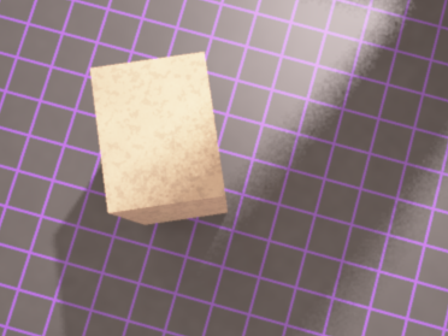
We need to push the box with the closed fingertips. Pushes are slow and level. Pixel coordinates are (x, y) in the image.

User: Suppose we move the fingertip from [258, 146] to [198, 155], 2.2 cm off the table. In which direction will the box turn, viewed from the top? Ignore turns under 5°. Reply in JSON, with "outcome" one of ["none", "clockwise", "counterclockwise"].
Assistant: {"outcome": "none"}
